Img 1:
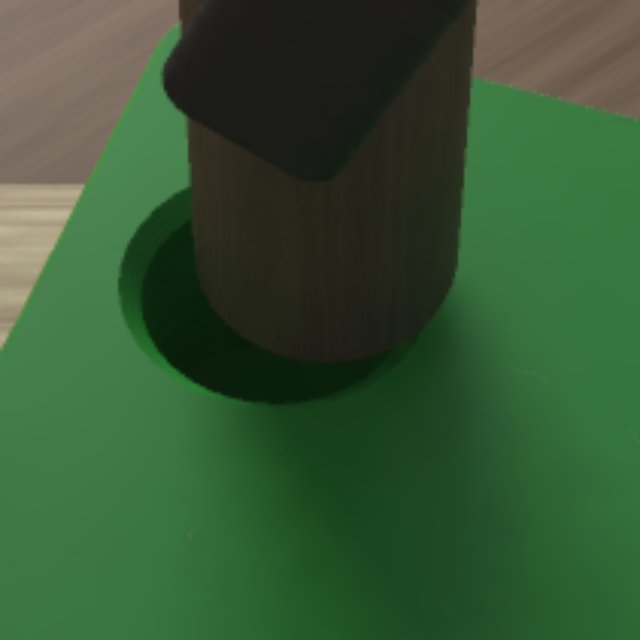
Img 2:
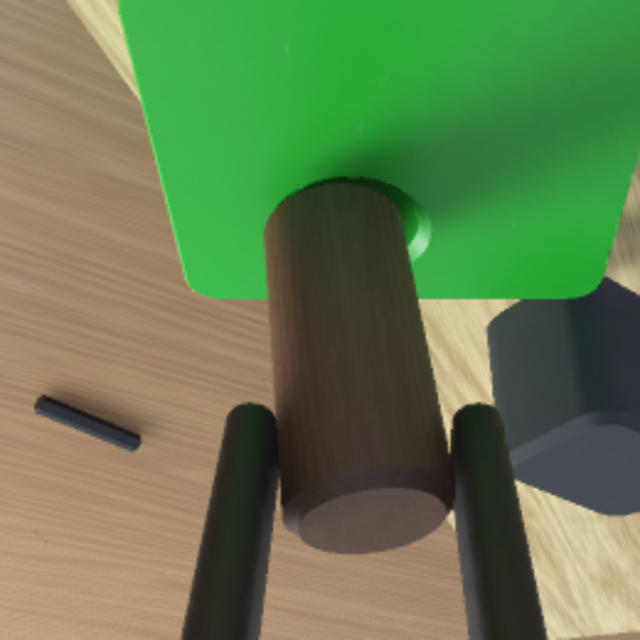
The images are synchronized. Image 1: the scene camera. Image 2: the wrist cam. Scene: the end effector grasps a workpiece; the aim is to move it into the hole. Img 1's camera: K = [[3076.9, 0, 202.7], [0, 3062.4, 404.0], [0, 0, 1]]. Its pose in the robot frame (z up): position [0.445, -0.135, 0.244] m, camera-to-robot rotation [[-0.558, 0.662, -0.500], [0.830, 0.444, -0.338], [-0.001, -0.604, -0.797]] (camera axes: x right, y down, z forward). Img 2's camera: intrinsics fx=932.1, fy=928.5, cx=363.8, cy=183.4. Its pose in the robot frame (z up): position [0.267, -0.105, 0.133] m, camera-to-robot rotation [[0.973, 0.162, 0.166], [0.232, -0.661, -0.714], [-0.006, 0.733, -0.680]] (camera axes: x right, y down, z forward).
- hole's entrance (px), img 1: (274, 284)
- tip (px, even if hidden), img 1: (326, 260)
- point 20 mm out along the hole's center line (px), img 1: (278, 137)
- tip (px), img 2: (332, 223)
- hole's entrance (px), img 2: (350, 231)
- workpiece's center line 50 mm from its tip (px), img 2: (369, 497)
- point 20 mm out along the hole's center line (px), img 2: (348, 326)
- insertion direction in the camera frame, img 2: [0.01, -0.73, 0.68]
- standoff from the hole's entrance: 1 mm
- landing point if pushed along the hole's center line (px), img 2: (332, 217)
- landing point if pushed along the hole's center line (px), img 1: (325, 270)
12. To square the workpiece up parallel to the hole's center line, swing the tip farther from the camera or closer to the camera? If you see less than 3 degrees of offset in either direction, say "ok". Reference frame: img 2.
ok
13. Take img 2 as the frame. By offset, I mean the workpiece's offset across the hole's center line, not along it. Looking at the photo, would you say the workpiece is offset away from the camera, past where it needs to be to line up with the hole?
No
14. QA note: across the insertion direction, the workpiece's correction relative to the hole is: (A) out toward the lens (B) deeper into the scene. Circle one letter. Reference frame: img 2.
B
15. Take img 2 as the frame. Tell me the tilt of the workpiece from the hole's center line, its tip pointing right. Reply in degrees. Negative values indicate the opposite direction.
-7
